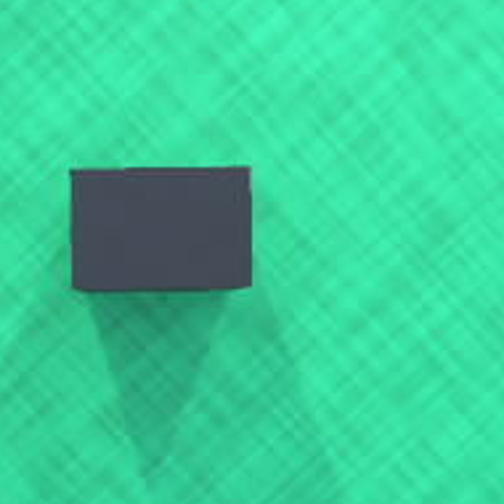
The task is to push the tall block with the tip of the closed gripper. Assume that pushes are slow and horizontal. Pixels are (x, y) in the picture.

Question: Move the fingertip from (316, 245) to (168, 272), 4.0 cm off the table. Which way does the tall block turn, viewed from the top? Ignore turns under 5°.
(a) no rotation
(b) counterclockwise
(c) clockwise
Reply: c
